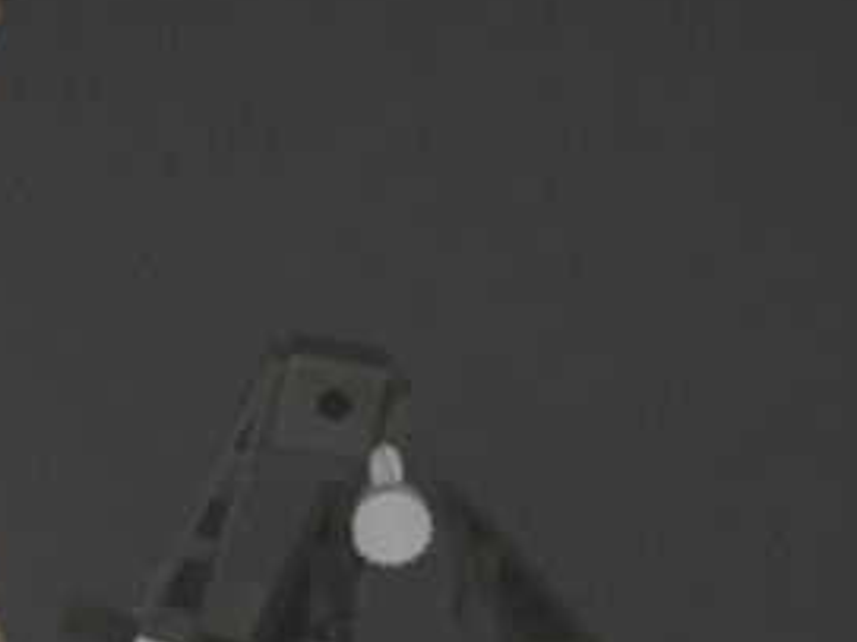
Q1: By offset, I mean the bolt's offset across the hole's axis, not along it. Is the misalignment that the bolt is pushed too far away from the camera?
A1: Yes

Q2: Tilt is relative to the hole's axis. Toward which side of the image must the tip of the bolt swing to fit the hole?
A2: Left

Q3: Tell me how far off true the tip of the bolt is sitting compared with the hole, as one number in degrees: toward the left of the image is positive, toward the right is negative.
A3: -2°

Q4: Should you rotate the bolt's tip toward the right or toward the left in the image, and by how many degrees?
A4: Toward the left, 2°

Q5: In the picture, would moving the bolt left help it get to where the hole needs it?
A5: Yes
